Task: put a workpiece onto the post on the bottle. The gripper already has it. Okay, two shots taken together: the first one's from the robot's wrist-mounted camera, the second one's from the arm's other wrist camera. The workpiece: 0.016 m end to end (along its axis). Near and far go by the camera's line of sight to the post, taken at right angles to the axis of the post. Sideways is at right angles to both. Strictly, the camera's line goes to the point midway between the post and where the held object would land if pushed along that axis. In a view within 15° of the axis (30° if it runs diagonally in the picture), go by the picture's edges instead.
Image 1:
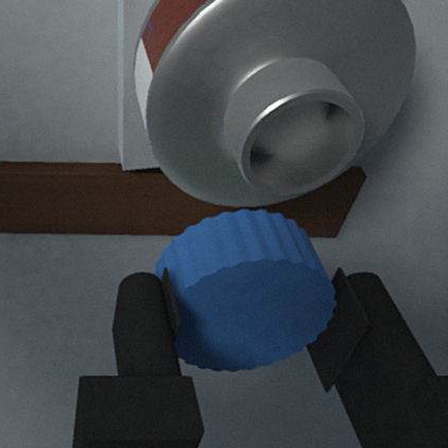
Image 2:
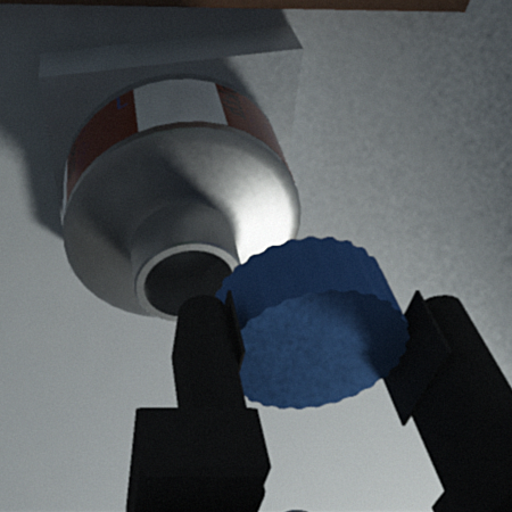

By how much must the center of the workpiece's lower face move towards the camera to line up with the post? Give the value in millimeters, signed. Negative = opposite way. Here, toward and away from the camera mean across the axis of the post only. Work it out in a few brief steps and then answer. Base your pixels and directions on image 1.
Image 1: leading end at (230, 271), post at (300, 147)
Image 2: leading end at (296, 301), post at (188, 285)
Let g be the gap along the axis, d the offset away from image 1's camera, and s the offset to the right in image 1
s ≈ -25.8 mm
In image 1 it looks 17.2 mm out along the axis: 0.62 g + 0.78 d + 0.1 s = 17.2
In image 2 it looks 7.9 mm out along the axis: 0.68 g - 0.69 d + 0.24 s = 7.9
Solving: g = 25.7 mm, d = 4.9 mm
Answer: 4.9
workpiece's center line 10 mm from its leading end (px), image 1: (240, 301)
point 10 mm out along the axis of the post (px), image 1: (314, 170)
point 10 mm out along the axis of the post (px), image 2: (193, 311)
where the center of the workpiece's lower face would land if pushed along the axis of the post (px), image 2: (272, 231)
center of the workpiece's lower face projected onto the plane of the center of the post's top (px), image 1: (208, 206)
